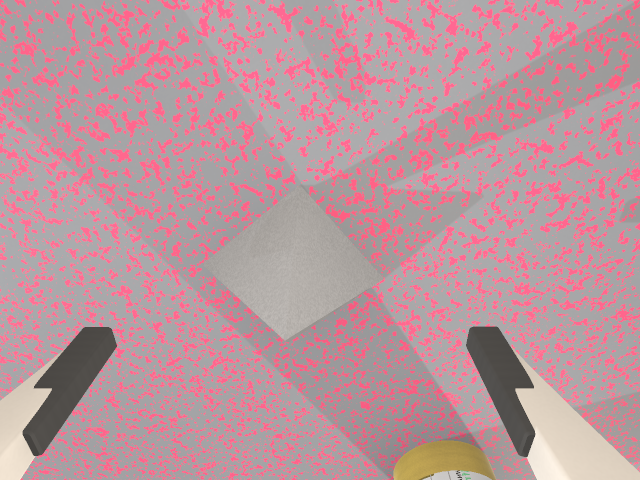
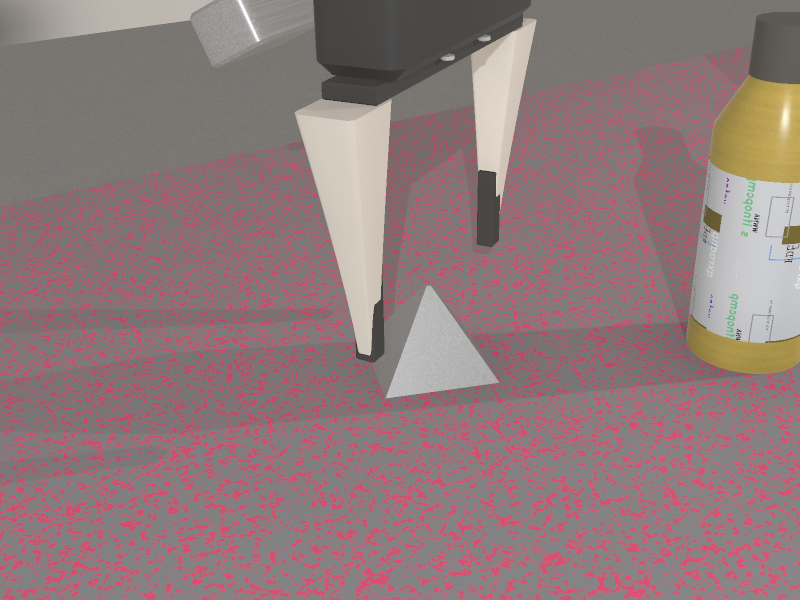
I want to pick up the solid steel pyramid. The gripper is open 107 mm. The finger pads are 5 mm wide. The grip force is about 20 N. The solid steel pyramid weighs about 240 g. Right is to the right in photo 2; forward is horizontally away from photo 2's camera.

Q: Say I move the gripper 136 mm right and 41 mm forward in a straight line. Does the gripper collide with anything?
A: Yes.
